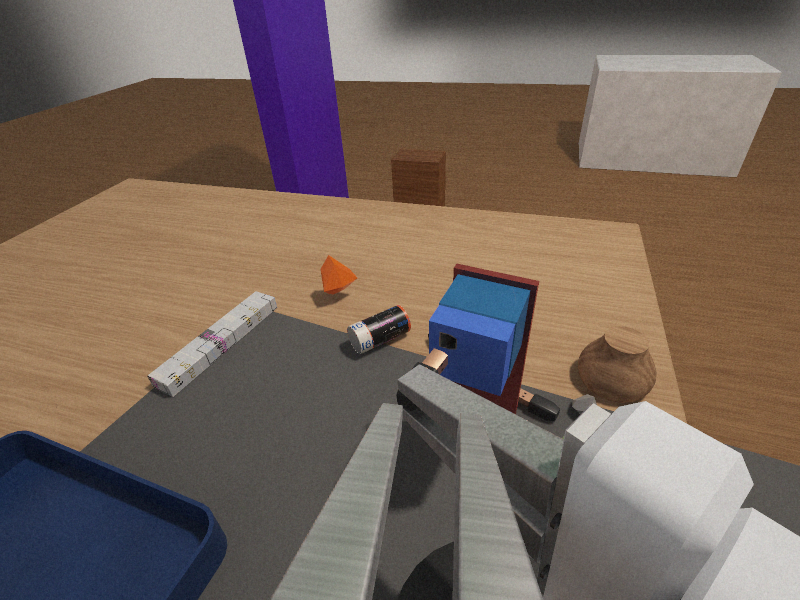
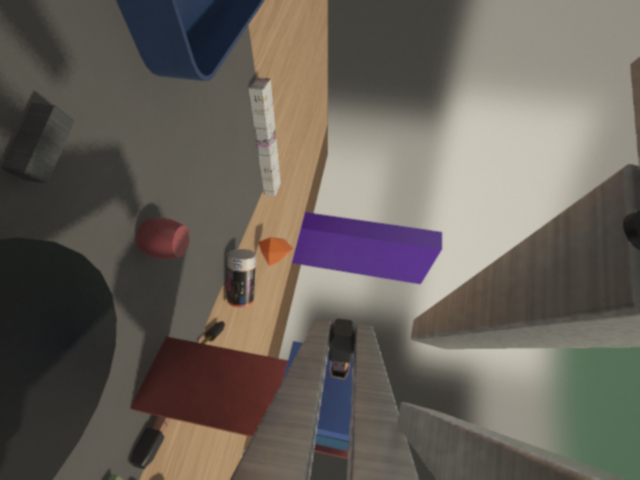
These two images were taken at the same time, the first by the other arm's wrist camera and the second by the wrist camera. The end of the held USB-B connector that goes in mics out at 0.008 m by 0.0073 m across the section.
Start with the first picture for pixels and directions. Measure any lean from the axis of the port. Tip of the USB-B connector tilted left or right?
Right
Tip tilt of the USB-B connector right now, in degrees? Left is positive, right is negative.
-7°
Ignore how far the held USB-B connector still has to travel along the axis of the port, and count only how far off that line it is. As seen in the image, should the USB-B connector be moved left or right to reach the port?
Left
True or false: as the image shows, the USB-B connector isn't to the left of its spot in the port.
True
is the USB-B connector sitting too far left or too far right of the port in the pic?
too far right
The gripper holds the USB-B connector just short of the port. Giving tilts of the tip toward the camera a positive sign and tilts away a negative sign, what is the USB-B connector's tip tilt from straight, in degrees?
+4°
